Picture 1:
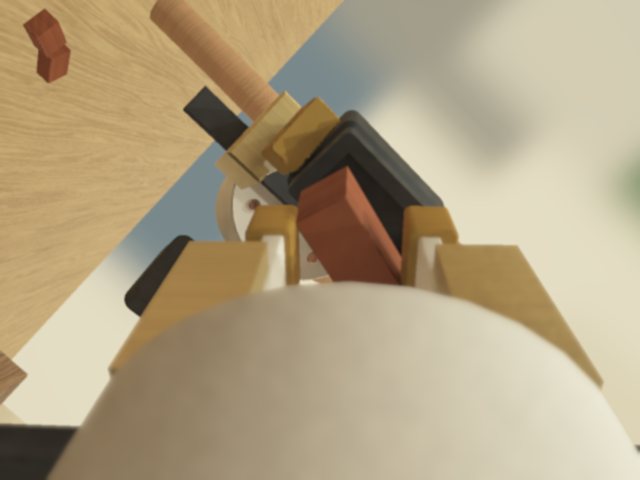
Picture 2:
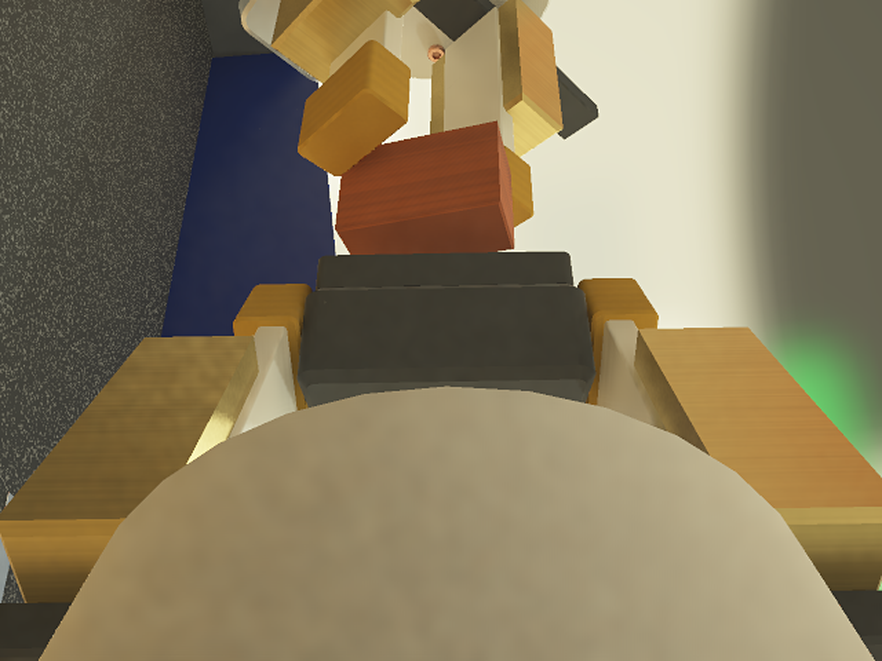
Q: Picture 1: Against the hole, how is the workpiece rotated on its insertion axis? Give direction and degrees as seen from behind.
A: Clockwise 15°

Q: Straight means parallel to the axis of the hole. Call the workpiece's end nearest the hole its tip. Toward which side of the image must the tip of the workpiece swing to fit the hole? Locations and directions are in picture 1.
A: Right

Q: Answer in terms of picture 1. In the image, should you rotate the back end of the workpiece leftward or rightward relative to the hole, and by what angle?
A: Leftward, 2°

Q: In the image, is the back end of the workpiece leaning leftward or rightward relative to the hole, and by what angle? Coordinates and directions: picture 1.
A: Rightward, 2°

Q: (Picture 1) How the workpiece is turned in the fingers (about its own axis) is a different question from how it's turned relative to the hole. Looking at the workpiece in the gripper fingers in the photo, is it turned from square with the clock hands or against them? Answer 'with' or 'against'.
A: against

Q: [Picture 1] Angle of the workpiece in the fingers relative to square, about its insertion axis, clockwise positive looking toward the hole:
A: -30°

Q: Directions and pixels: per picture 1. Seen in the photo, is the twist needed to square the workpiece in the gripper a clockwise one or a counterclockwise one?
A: It's a clockwise twist.

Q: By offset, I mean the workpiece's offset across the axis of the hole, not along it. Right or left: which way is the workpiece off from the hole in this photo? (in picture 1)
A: It's off to the left.

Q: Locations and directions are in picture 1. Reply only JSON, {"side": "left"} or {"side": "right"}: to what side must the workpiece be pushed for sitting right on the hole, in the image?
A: {"side": "right"}

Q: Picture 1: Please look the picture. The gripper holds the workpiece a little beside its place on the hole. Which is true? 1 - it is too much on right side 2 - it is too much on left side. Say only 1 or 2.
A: 2
